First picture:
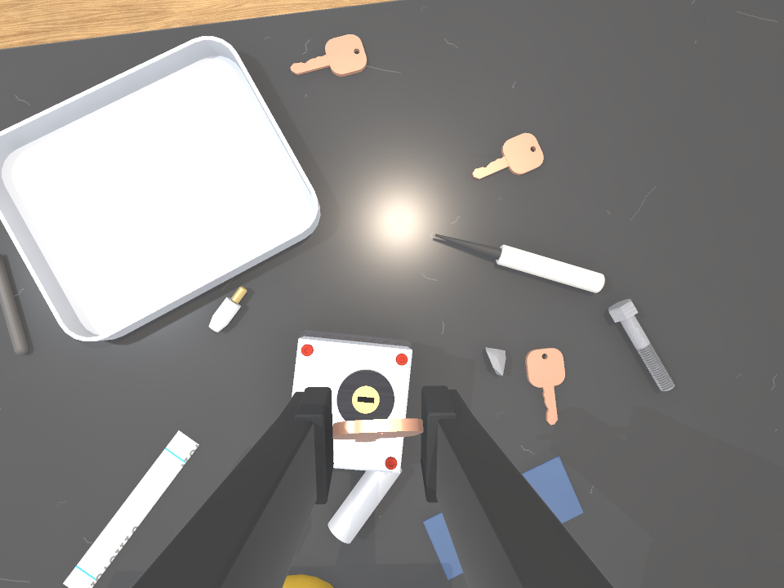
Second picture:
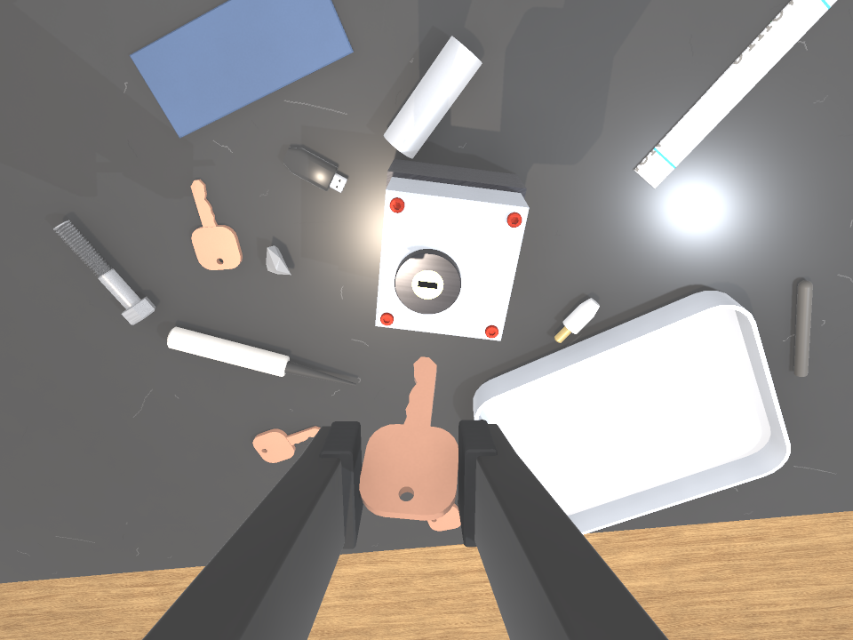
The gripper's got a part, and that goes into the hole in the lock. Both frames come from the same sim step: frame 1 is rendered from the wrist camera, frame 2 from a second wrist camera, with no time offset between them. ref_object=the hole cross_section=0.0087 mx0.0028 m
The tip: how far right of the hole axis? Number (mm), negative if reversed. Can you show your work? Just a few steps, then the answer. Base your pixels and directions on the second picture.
Tip at [425, 359], hole at [427, 284]
Gap along the axis ≈ 66.2 mm
Pushed straight in, it lands at [430, 280]
Its miss has a component of 2.6 px right
Scale that way ≈ 2.26 px/mm
Offset = 2.6 / 2.26 = 1.2 mm
Answer: 1.2
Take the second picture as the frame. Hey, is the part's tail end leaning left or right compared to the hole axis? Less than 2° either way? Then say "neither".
Left
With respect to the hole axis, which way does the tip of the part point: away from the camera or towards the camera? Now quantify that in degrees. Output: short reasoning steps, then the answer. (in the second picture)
If it were straight, the part would be seen about 32° from end-on
It's seen about 51° from end-on
Its tail end leans 51 - 32 = 19° away from the camera, so its tip points towards the camera
Answer: 19° towards
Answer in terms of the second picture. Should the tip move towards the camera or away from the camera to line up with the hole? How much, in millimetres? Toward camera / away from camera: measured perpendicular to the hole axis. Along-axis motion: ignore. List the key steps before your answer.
Tip at [425, 359], hole at [427, 284]
Gap along the axis ≈ 66.2 mm
Pushed straight in, it lands at [430, 280]
Its miss has a component of 4.9 px towards the camera
Scale that way ≈ 2.08 px/mm
Offset = 4.9 / 2.08 = 2.4 mm
Answer: 2.4 mm away
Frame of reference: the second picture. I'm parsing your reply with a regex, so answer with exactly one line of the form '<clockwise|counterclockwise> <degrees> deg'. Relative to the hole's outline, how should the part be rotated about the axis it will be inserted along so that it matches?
clockwise 7 deg
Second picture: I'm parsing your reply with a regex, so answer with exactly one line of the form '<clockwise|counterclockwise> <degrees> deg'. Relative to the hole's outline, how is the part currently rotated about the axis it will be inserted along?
counterclockwise 7 deg
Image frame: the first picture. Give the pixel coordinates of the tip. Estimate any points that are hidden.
[365, 438]
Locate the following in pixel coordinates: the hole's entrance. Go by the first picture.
[365, 399]
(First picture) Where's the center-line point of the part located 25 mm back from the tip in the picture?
[372, 433]
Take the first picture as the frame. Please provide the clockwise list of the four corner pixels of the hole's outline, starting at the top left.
[357, 396], [374, 397], [373, 403], [357, 401]
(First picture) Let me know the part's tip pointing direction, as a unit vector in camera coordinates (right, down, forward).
[-0.14, 0.36, 0.92]
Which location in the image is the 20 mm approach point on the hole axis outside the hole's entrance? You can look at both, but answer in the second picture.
[426, 304]
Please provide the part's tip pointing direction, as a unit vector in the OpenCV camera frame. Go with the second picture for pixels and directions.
[0.10, -0.71, 0.69]
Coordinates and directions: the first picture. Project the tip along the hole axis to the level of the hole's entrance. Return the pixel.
[363, 404]
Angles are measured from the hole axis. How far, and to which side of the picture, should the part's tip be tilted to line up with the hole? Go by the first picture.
4° to the right
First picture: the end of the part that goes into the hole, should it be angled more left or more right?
right
